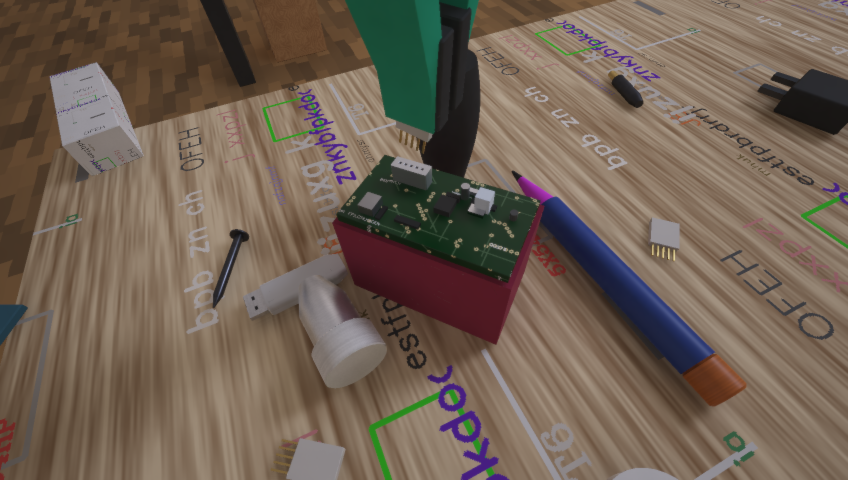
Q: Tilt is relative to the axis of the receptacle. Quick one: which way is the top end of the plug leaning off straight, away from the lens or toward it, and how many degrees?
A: Toward the lens, 5°

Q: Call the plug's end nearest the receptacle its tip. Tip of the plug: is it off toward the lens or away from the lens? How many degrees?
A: Away from the lens, 5°

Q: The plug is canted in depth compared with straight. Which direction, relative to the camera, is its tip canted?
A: Away from the camera

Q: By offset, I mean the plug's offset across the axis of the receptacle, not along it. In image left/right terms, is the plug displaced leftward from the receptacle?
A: No

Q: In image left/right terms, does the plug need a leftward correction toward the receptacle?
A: Yes

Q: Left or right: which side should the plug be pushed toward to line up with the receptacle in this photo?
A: left

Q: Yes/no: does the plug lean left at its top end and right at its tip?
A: no
